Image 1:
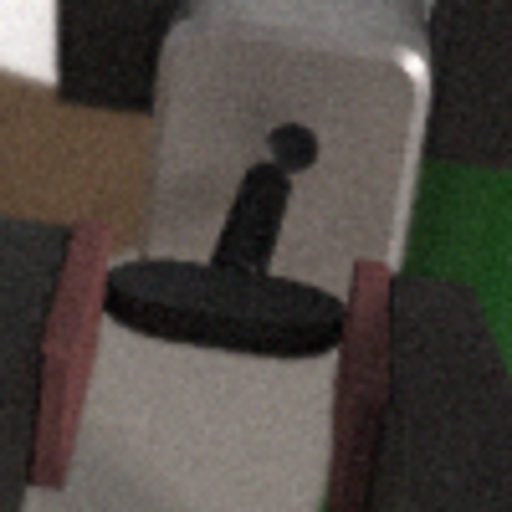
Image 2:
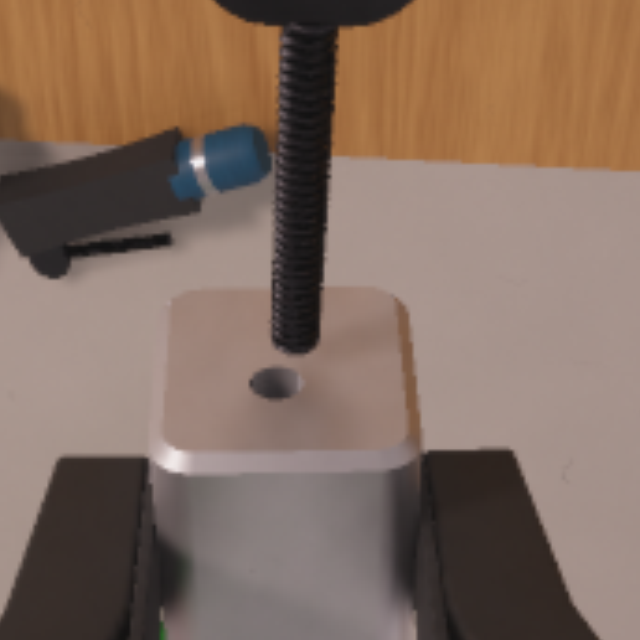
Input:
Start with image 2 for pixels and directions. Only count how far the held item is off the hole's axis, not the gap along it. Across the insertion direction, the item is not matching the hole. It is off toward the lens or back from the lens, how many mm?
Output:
Back from the lens, 2 mm.

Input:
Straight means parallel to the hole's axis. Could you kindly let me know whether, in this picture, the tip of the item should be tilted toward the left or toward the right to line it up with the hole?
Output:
The tip should be tilted toward the right.

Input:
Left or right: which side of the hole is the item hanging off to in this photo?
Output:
right

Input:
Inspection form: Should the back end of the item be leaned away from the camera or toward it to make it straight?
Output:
The back end should be leaned 7.4° away from the camera.
